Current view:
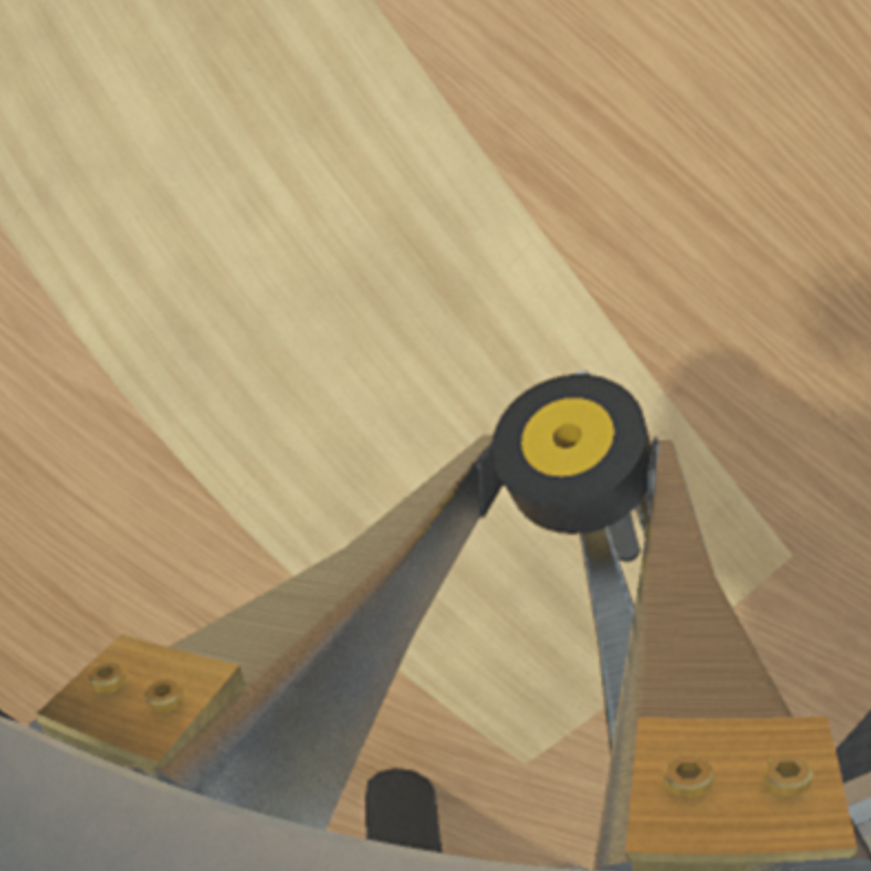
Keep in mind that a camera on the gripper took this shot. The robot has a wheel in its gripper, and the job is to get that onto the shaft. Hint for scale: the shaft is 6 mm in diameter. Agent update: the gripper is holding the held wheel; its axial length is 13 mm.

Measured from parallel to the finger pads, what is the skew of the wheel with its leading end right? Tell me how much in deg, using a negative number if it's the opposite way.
6
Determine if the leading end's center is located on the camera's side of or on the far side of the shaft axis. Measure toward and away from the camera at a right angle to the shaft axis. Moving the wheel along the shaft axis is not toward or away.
Camera's side
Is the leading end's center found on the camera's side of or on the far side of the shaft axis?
Camera's side
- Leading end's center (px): [580, 469]
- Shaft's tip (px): [580, 378]
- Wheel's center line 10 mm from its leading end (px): [570, 444]
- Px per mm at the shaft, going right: 4.1
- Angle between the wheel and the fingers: 54°
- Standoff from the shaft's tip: 2 mm
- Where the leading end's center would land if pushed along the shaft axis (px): [582, 474]
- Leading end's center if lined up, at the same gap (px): [579, 372]
